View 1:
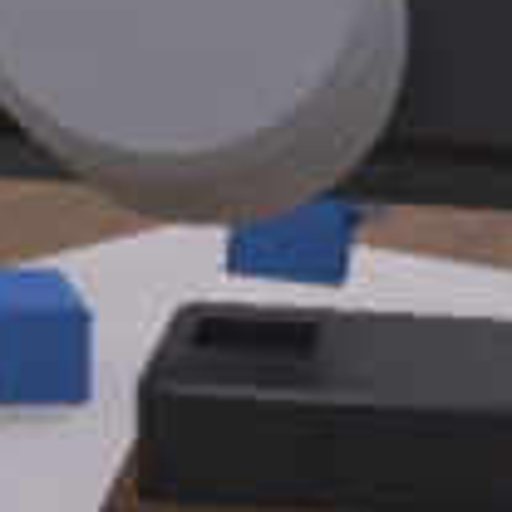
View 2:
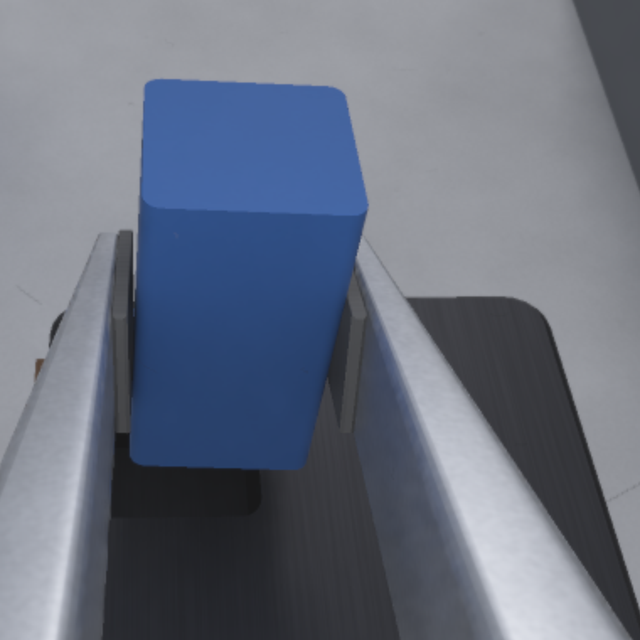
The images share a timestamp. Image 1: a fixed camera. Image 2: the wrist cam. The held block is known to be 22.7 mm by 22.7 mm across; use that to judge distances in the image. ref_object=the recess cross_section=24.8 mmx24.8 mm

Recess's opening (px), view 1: (256, 333)
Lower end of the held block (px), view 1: (287, 273)
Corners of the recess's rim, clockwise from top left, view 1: (200, 316), (323, 323), (314, 352), (186, 344)
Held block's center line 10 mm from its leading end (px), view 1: (292, 223)
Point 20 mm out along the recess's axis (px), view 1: (259, 235)
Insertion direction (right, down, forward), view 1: [-0.07, 0.95, 0.31]
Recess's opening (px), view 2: (170, 440)
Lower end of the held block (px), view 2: (215, 398)
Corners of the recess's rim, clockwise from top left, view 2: (87, 371), (251, 369), (263, 515), (81, 518)
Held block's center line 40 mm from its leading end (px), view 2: (247, 159)
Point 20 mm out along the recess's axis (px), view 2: (171, 357)
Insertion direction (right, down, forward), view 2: [0.00, 0.64, 0.77]
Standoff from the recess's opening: 13.0 mm
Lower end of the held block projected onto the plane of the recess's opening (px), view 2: (212, 450)
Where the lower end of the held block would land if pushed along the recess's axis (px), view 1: (285, 337)
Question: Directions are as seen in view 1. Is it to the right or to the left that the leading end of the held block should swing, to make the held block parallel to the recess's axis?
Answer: Right
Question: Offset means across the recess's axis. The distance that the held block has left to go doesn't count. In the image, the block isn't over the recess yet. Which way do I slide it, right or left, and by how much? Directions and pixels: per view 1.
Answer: Left, 5.8 mm
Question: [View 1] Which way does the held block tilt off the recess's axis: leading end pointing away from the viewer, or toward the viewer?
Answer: Toward
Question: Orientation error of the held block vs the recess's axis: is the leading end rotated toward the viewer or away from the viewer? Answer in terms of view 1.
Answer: Toward
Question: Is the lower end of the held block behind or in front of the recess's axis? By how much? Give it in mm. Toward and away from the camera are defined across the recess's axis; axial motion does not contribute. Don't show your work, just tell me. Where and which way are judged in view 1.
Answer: In front, 2.4 mm
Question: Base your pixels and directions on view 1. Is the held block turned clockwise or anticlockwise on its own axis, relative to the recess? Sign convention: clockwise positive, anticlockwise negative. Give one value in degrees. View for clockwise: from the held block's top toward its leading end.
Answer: 1
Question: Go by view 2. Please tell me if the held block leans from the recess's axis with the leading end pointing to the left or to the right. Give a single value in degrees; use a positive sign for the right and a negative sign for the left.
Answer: -3
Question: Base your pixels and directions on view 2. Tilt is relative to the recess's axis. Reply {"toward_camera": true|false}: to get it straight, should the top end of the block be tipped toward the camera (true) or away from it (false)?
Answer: {"toward_camera": true}
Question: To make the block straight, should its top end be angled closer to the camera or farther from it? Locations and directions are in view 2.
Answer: It should be angled closer to the camera.
